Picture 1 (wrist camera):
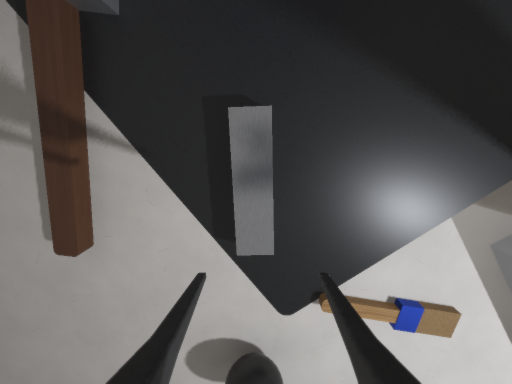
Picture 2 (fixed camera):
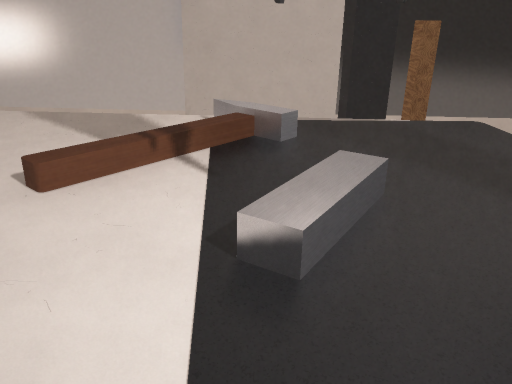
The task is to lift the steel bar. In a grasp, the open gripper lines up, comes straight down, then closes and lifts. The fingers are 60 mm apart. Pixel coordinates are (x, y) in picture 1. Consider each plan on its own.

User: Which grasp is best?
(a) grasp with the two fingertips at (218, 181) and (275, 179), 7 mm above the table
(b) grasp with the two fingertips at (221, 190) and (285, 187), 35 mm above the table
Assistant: (a)

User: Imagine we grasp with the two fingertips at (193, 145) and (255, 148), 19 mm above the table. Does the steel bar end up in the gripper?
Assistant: No.

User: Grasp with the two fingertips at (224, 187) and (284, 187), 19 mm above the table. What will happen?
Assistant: It's held firmly, and lifts cleanly.

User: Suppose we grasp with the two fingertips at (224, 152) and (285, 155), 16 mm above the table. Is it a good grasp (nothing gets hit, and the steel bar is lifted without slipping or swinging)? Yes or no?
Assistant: No

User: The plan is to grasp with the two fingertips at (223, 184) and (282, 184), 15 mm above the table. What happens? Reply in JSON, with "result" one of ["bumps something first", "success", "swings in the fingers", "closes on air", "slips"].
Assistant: {"result": "success"}
